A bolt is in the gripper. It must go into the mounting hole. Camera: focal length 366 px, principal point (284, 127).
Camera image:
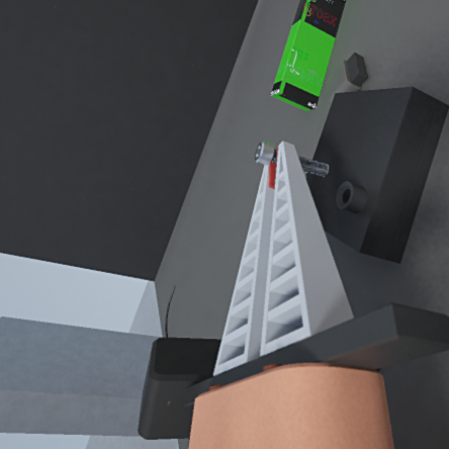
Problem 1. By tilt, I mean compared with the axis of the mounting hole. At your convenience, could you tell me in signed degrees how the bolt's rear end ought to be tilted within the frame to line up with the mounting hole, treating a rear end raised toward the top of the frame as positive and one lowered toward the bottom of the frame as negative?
+4°
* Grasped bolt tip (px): (325, 170)

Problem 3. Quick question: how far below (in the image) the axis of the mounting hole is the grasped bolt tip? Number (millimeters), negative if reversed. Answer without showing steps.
-7.5
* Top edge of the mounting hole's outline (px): (346, 188)

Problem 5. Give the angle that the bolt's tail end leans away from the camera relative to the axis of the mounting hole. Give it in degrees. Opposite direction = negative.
4

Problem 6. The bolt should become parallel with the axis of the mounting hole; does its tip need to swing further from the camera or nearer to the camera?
Further
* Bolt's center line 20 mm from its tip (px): (285, 159)
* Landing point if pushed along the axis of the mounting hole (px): (344, 177)

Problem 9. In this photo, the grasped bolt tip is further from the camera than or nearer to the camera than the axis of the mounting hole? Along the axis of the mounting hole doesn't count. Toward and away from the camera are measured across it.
Further

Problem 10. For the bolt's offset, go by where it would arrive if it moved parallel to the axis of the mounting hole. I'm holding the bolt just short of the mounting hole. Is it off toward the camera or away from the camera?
It's off away from the camera.
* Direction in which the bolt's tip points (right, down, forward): [0.91, 0.28, 0.31]
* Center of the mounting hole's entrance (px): (344, 195)
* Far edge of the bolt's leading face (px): (323, 169)
